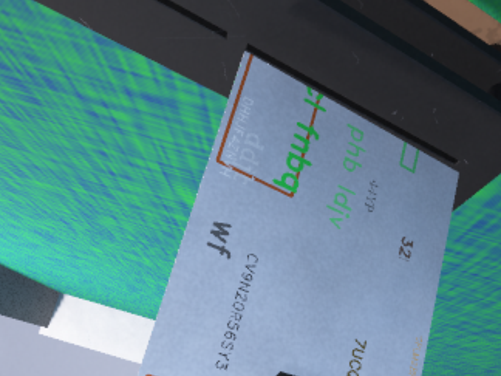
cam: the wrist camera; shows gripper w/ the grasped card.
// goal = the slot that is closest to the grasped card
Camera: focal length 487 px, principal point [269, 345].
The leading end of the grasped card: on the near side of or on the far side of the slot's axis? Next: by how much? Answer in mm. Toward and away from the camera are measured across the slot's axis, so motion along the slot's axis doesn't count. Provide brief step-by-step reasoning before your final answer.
Tip at [360, 117], slot at [361, 110]
Gap along the axis ≈ 3.9 mm
Pushed straight in, it lands at [361, 105]
Its miss has a component of 4.9 px to the near side
Scale that way ≈ 4.14 px/mm
Offset = 4.9 / 4.14 = 1.2 mm
Answer: 1.2 mm to the near side
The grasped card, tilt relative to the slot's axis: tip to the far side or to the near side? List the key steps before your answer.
If it were straight, the grasped card would be seen about 38° from end-on
It's seen about 50° from end-on
Its back end leans 50 - 38 = 12° to the far side, so its tip points to the near side
Answer: Near side
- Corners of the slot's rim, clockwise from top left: [253, 47], [455, 159], [451, 162], [250, 52]
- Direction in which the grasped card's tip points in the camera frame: [0.25, -0.94, 0.24]
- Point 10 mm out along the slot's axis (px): [359, 142]
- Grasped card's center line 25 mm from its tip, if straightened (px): [354, 206]
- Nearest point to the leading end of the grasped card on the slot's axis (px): [360, 122]
